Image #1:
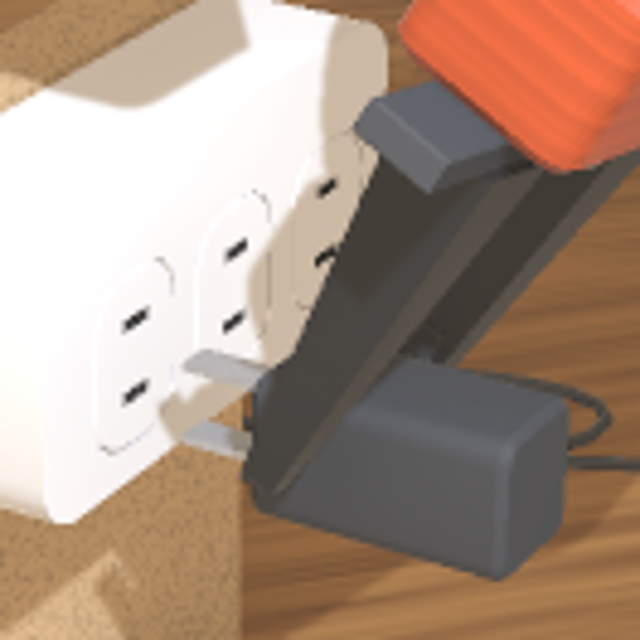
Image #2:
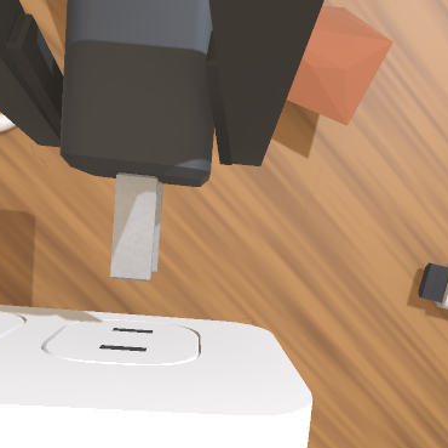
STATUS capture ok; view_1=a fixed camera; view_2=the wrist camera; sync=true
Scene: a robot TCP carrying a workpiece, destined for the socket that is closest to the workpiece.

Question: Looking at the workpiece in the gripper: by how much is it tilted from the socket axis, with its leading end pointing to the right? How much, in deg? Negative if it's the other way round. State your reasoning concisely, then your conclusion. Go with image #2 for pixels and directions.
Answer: Leading end at [135, 275]
30 mm back along its center line: [147, 97]
If it were straight, that would be at [147, 97]
The difference has a component of 0.0 px to the right
At about 6.17 px/mm, that's 0.0 / 6.17 = 0.0 mm
Its tail end leans asin(0.0 / 30) = 0° that way
So: 0

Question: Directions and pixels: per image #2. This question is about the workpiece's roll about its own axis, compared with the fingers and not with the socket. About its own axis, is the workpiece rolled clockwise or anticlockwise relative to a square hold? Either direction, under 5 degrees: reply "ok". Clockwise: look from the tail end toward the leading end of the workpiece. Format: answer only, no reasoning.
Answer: anticlockwise

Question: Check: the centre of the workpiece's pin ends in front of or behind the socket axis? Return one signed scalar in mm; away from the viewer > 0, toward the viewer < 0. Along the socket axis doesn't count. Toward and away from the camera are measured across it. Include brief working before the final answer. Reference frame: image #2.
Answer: Image #2: leading end at [135, 275], socket at [128, 338]
Image #1: leading end at [191, 395], socket at [135, 356]
Let g be the gap along the axis, d the offset away from image #2's camera, and s the offset to the right in image #2
s ≈ 0.5 mm
In image #2 it looks 11.0 mm out along the axis: 0.97 g + 0.24 d = 11.0
In image #1 it looks 3.5 mm across the axis (down is positive): 0.81 d + 0.59 s = 3.5
Solving: g = 10.4 mm, d = 4.0 mm
So: 4.0
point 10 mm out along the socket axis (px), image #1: [189, 371]
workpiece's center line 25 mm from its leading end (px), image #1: [329, 433]
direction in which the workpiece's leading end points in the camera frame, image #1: [-0.88, -0.24, 0.42]
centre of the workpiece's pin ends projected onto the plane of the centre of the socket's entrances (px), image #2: [131, 333]
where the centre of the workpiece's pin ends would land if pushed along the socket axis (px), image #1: [135, 379]
